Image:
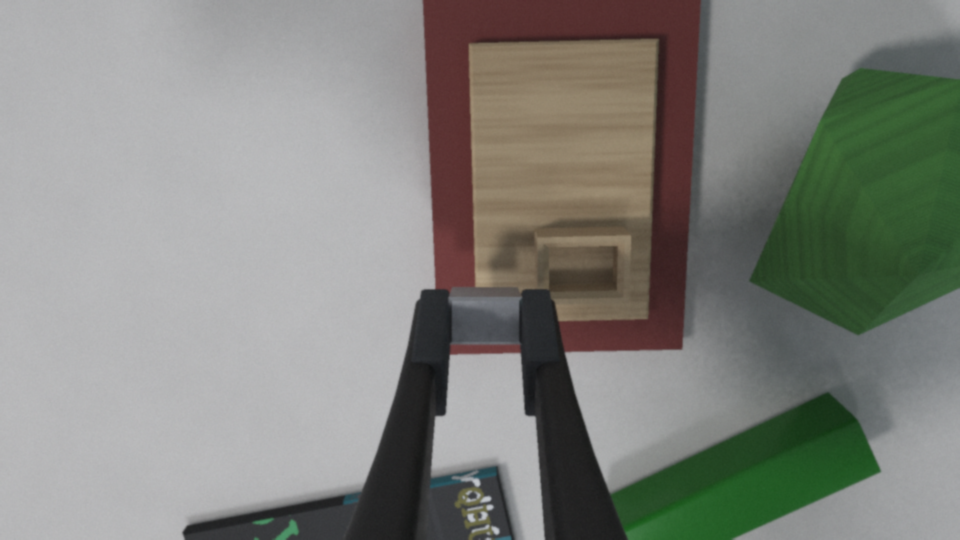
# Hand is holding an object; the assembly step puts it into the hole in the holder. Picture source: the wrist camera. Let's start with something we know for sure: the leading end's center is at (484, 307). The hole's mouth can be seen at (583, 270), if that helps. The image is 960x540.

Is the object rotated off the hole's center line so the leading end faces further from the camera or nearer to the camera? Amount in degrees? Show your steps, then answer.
If it were straight, the object would be seen about 18° from end-on
It's seen about 8° from end-on
Its rear end leans 18 - 8 = 10° nearer to the camera, so its leading end points further from the camera
=> further, 10°
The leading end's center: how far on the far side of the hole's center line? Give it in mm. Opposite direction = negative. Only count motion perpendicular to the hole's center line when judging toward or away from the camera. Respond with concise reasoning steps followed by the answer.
Leading end at (484, 307), hole at (583, 270)
Gap along the axis ≈ 3.3 mm
Pushed straight in, it lands at (484, 303)
Its miss has a component of 10.2 px further from the camera
Scale that way ≈ 4.2 px/mm
Offset = 10.2 / 4.2 = 2.4 mm
=> +2.4
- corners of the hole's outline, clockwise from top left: (549, 248), (619, 247), (617, 292), (549, 293)
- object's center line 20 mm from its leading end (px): (485, 321)
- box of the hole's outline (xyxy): [549, 247, 619, 293]
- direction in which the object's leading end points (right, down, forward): [-0.01, -0.09, 1.00]
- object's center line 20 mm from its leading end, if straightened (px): (484, 339)
